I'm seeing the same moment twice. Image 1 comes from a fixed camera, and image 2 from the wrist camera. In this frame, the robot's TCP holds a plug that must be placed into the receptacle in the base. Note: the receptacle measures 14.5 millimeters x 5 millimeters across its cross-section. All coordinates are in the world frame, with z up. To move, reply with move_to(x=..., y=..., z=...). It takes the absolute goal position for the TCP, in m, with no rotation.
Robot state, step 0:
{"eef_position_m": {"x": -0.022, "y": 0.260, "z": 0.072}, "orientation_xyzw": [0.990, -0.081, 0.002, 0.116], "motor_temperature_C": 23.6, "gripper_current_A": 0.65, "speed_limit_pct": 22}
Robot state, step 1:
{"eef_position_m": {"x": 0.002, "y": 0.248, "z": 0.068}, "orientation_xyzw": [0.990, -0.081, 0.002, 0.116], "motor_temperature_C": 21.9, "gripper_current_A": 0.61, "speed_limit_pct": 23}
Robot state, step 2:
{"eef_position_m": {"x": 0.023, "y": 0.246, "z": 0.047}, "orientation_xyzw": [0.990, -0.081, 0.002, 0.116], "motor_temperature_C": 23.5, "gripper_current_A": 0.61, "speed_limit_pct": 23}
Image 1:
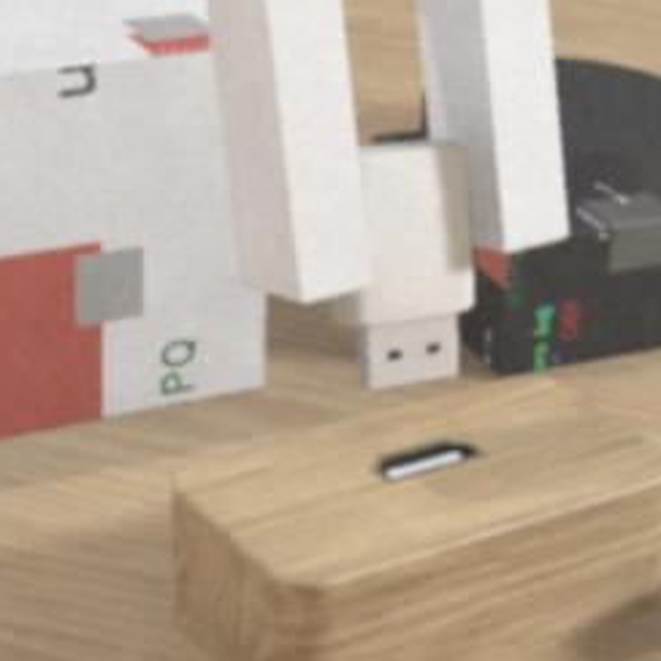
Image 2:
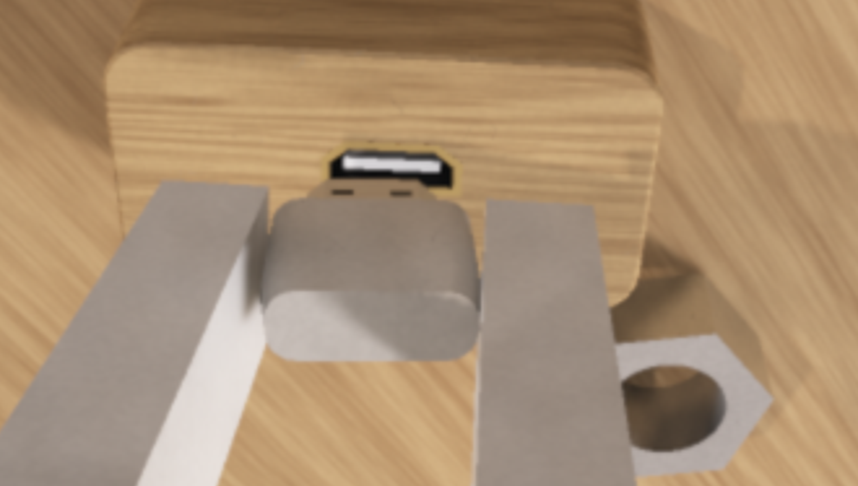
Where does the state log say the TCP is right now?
{"x": 0.023, "y": 0.246, "z": 0.047}
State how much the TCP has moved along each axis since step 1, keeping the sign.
{"x": 0.021, "y": -0.002, "z": -0.021}
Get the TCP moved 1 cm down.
move_to(x=0.023, y=0.246, z=0.037)
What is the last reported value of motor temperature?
23.5 C
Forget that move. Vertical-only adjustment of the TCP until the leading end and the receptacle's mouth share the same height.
move_to(x=0.023, y=0.246, z=0.036)
